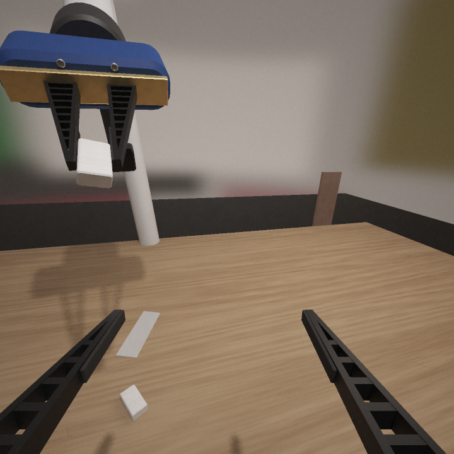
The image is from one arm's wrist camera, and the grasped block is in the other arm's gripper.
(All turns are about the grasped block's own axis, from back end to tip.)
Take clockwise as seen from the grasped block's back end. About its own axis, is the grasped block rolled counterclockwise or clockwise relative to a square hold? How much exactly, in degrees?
16° counterclockwise
